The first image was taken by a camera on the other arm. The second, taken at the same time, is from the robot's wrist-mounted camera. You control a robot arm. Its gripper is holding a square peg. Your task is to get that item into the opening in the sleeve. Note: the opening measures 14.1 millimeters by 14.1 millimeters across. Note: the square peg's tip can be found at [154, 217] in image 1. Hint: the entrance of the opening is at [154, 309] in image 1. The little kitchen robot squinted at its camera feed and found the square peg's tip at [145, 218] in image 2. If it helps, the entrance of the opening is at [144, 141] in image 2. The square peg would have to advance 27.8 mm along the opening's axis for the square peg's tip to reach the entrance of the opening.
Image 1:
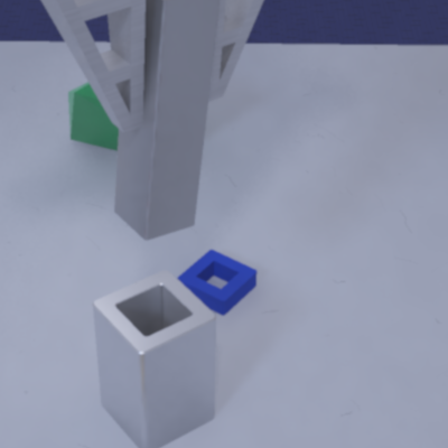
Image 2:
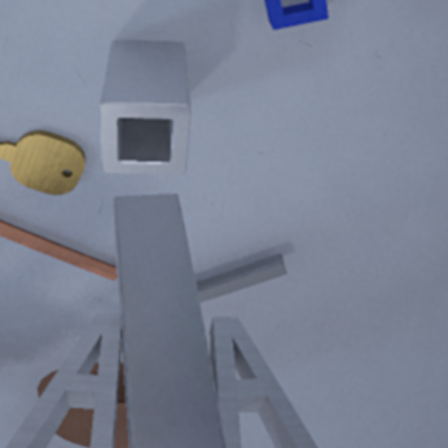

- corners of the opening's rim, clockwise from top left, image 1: [114, 304], [162, 283], [194, 314], [145, 337]
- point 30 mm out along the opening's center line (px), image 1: [150, 211]
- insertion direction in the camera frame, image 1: [-0.01, 0.74, 0.67]
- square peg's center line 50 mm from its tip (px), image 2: [173, 440]
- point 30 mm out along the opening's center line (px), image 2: [141, 224]
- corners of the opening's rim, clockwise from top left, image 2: [116, 117], [173, 119], [170, 163], [117, 161]
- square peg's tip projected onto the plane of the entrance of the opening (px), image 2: [148, 141]
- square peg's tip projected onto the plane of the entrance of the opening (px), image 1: [157, 308]
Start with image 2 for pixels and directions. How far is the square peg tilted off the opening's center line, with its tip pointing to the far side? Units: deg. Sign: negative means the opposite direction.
0
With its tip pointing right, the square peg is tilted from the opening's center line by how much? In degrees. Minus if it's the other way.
-7
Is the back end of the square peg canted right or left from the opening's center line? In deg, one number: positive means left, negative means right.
-7
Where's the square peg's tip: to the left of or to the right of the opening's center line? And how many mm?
right, 0.9 mm
